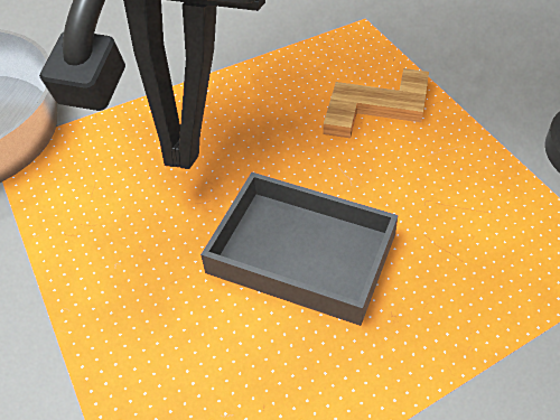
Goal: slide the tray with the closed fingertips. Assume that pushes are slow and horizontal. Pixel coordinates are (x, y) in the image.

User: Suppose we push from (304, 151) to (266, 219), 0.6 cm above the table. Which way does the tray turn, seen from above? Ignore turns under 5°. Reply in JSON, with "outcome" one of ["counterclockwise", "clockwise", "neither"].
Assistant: {"outcome": "counterclockwise"}
